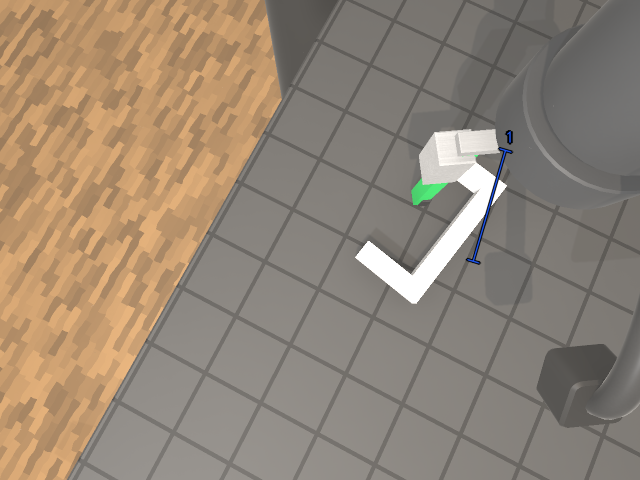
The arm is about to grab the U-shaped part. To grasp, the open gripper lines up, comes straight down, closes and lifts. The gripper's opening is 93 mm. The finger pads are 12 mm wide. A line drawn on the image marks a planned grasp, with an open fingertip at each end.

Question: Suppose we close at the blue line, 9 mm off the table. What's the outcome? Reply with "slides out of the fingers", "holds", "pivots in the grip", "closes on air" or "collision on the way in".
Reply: slides out of the fingers
